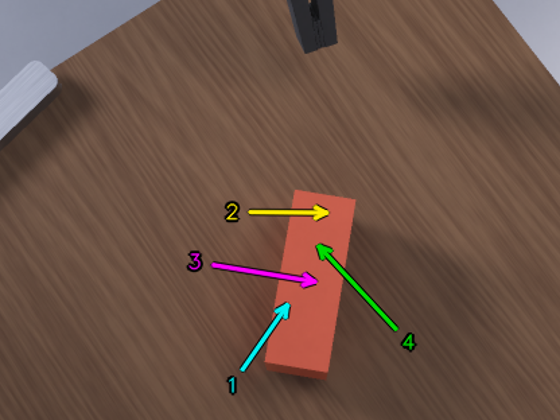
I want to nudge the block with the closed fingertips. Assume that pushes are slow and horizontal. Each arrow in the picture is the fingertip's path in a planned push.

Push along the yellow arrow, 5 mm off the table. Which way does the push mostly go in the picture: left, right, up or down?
right

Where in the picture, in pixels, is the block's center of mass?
(310, 286)

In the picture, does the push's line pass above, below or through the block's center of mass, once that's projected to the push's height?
Above it

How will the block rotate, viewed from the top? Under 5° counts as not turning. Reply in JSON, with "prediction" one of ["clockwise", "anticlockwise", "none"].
{"prediction": "clockwise"}
